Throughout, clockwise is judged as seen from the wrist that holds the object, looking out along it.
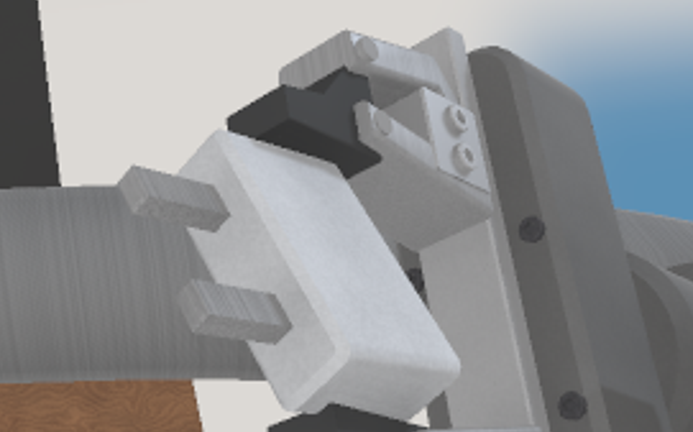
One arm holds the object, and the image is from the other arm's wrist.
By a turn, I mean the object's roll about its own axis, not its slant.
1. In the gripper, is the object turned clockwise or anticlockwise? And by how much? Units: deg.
clockwise, 19°
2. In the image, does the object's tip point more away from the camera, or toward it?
toward
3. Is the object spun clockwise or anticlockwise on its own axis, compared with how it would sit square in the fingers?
clockwise
